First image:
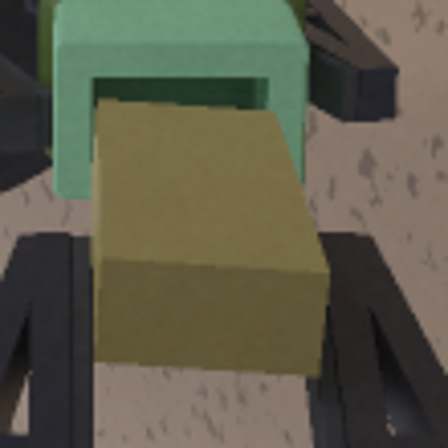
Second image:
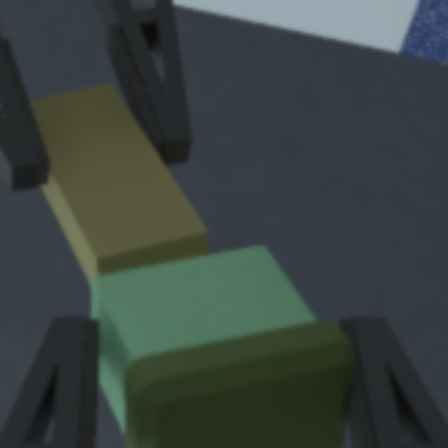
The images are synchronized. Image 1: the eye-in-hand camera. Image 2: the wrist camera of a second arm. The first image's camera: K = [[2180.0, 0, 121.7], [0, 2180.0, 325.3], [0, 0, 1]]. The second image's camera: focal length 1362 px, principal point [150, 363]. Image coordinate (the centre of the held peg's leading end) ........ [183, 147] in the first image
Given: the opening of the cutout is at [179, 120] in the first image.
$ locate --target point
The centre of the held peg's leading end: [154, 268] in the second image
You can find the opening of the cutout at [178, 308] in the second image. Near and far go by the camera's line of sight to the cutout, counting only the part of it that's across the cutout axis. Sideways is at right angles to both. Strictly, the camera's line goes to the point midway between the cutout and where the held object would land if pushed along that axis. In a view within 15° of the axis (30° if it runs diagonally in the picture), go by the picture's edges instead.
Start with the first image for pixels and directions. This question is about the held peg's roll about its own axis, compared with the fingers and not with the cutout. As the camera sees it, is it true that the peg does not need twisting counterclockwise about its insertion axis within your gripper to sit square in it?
No
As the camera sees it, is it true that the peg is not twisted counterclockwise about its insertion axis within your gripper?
Yes
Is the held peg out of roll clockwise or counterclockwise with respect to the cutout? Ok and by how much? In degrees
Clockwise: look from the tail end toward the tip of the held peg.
clockwise, 4°
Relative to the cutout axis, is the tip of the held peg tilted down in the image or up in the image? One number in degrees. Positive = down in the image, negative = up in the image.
0
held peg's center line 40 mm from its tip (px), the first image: [209, 306]
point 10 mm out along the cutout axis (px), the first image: [184, 150]
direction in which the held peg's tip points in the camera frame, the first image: [-0.02, -0.34, 0.94]
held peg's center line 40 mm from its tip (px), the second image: [70, 122]
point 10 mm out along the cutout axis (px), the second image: [152, 264]
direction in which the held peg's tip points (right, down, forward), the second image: [0.31, 0.59, -0.74]
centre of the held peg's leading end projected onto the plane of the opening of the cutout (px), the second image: [177, 308]
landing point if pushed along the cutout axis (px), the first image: [178, 120]
